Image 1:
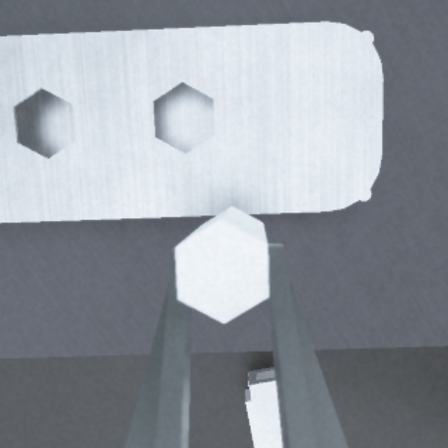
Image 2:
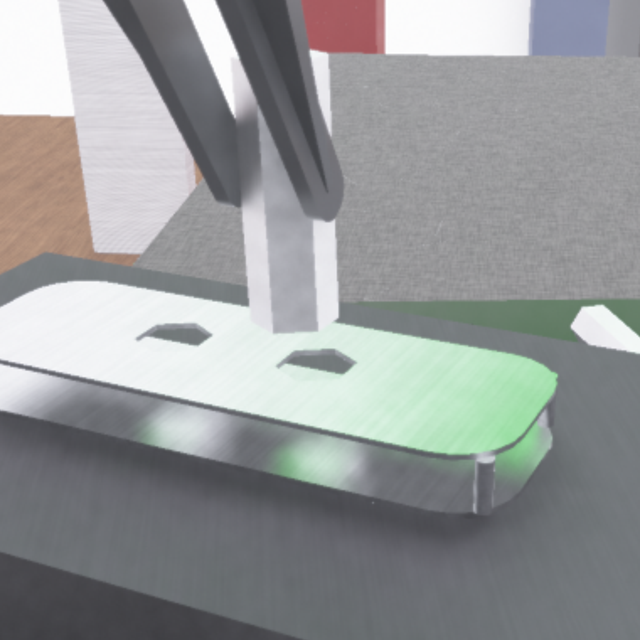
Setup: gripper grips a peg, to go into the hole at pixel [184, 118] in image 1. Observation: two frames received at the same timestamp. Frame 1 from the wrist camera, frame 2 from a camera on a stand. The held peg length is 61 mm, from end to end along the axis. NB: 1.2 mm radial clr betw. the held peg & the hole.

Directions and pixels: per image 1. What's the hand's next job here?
Swing the peg's tail end 2 degrees toward the bottom of the picture, pivoting on its tip. Shift the peg 17.3 mm to the left and 38.2 mm toward the top of the picture. Then push it straight in.
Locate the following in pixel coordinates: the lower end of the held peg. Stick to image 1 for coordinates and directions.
[233, 241]
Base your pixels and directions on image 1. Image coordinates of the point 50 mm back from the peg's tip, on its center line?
[224, 264]
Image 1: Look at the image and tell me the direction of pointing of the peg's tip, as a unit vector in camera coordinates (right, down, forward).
[0.05, -0.17, 0.98]
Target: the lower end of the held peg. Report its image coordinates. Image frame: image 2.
[294, 319]
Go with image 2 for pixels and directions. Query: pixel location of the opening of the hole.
[316, 364]
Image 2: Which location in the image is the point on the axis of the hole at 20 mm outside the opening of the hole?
[313, 299]
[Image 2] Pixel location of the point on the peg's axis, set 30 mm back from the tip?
[287, 195]
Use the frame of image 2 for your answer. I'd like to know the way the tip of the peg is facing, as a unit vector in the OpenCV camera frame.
[0.02, 0.88, 0.48]
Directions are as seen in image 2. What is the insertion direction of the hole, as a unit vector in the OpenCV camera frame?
[0.01, 0.85, 0.52]
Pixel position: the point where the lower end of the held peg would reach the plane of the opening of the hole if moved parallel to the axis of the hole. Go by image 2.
[301, 434]
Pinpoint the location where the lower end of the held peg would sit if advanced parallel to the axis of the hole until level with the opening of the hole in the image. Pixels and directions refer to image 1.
[233, 228]
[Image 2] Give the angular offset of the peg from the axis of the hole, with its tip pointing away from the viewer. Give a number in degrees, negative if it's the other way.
-3
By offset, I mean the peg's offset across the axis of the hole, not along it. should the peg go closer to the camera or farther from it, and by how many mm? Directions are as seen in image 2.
farther from the camera, 41.6 mm
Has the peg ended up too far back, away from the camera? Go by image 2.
No
